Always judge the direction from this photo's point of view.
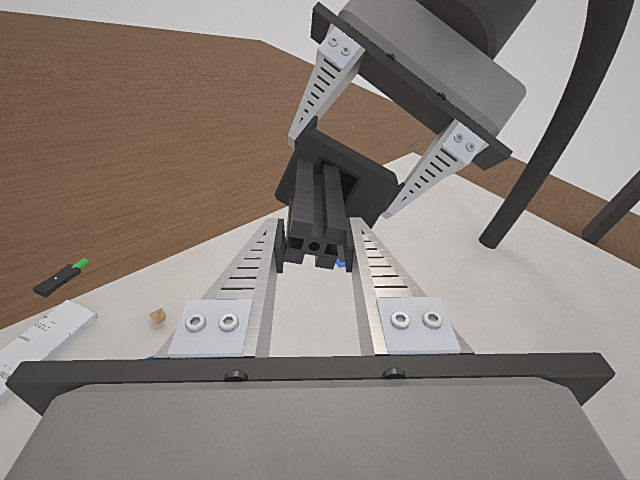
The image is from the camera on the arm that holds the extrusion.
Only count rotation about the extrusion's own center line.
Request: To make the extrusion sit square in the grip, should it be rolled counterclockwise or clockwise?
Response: Counterclockwise
